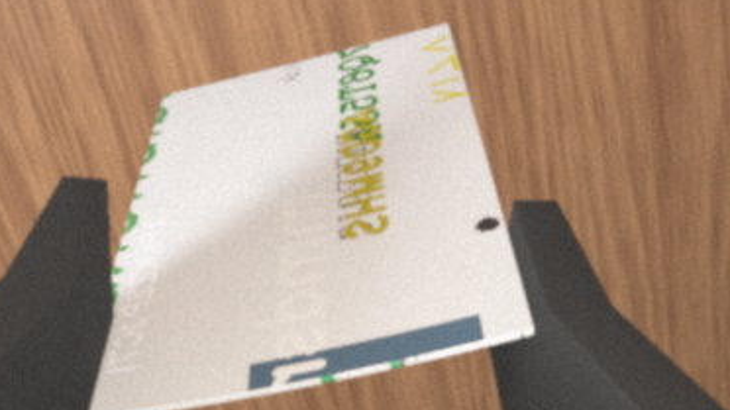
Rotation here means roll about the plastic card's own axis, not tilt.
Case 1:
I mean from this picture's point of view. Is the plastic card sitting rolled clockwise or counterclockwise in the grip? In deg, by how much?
19 deg counterclockwise

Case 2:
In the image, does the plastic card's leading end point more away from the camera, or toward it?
away

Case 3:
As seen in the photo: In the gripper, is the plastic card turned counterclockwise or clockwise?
counterclockwise

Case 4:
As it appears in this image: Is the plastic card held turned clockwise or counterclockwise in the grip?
counterclockwise

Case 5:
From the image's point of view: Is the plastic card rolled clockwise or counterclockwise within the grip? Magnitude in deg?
19 deg counterclockwise
